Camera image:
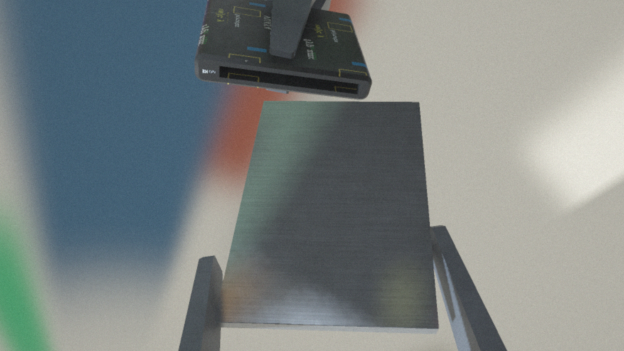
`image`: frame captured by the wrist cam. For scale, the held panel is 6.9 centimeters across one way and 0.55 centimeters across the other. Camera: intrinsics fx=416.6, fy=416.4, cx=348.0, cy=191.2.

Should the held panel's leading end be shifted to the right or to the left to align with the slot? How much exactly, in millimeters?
21 mm left
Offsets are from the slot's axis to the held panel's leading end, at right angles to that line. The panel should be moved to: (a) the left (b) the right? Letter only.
a
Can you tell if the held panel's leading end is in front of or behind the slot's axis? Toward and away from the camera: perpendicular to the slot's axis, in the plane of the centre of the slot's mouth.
In front
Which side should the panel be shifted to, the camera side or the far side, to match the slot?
The far side, 2 mm.
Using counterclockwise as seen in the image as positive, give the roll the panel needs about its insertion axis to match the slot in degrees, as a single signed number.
-15
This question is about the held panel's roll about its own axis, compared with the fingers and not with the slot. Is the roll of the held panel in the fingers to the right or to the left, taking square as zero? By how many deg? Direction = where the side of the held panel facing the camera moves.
1 degree left
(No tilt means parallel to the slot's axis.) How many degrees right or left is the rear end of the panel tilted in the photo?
11° left.
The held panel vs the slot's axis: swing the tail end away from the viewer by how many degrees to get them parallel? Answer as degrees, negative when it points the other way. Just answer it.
-7
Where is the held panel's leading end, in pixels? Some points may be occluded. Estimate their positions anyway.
(341, 105)
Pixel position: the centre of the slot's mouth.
(292, 80)
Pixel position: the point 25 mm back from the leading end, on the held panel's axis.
(338, 147)
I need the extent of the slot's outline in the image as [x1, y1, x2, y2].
[219, 65, 360, 94]
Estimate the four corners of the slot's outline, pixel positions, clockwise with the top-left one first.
(219, 65), (360, 84), (357, 94), (219, 77)
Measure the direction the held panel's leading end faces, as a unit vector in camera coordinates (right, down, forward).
[0.04, -0.82, 0.58]
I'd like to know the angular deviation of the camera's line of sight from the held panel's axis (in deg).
43
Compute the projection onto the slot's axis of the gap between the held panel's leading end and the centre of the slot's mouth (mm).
30
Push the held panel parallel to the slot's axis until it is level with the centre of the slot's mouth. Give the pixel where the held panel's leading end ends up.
(333, 71)
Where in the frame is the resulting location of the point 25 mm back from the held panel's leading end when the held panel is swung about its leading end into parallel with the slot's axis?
(349, 141)
